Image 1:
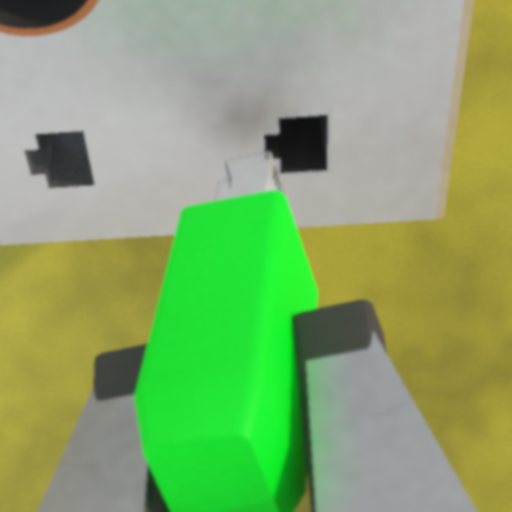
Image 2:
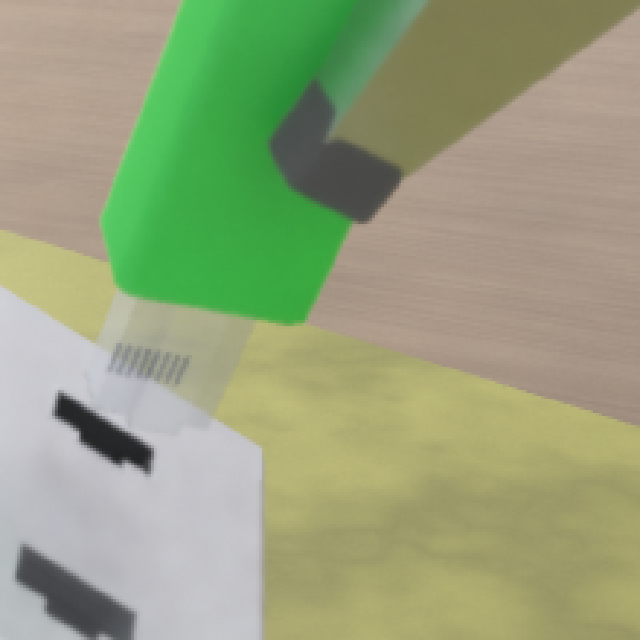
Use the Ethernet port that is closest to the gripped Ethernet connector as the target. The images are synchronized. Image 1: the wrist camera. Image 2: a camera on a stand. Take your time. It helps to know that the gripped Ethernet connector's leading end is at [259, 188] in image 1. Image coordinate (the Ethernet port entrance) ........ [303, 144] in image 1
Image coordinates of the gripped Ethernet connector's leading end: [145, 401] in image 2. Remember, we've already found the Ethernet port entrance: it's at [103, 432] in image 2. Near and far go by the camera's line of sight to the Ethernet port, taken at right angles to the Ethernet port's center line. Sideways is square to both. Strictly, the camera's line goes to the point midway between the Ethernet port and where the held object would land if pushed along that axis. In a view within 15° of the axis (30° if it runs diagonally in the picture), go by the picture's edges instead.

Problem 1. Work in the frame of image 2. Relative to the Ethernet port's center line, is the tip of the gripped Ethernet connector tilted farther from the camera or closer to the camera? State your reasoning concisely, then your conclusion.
If it were straight, the gripped Ethernet connector would be seen about 69° from end-on
It's seen about 59° from end-on
Its tail end leans 69 - 59 = 10° closer to the camera, so its tip points farther from the camera
So: Farther

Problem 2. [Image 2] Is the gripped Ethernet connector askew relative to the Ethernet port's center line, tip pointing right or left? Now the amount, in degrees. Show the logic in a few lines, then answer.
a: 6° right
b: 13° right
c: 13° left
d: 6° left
Tip at [145, 401]
30 mm back along its center line: [258, 132]
If it were straight, that would be at [341, 152]
The difference has a component of 77.4 px left
At about 11.22 px/mm, that's 77.4 / 11.22 = 6.9 mm
Its tail end leans asin(6.9 / 30) = 13° that way, so its tip points right
So: b

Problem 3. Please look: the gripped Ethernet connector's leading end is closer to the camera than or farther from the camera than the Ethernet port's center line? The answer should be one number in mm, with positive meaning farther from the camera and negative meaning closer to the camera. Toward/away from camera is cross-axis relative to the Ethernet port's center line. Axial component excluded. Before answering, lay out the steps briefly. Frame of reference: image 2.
Image 2: tip at [145, 401], Ethernet port at [103, 432]
Image 1: tip at [259, 188], Ethernet port at [303, 144]
Let g be the gap along the axis, d the offset away from image 2's camera, and s the offset to the right in image 2
s ≈ 1.3 mm
In image 2 it looks 4.8 mm out along the axis: 0.93 g + 0.37 d = 4.8
In image 1 it looks -6.9 mm across the axis (right is positive): 0.96 d - 0.28 s = -6.9
Solving: g = 7.9 mm, d = -6.8 mm
So: -6.8

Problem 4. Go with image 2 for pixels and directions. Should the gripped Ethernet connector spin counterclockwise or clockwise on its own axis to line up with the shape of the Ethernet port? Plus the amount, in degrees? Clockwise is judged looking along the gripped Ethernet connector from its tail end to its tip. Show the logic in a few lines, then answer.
Across its tip, its midline runs from [88, 391] to [201, 411]
Matched to the Ethernet port, that would run from [88, 383] to [202, 420]
So it's rolled about 15° counterclockwise
So: Clockwise, 15°
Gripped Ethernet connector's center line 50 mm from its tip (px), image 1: [219, 454]
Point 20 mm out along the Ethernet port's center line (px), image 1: [317, 252]
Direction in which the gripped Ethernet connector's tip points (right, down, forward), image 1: [0.18, -0.52, 0.84]
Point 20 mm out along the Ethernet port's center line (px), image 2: [222, 282]
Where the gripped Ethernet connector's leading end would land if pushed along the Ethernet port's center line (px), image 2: [98, 460]
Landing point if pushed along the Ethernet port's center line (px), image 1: [256, 147]

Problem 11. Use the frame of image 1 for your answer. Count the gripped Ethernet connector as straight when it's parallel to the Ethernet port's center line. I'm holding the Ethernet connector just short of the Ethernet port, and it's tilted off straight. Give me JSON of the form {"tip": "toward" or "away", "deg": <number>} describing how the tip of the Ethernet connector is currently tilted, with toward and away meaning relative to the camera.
{"tip": "away", "deg": 16}
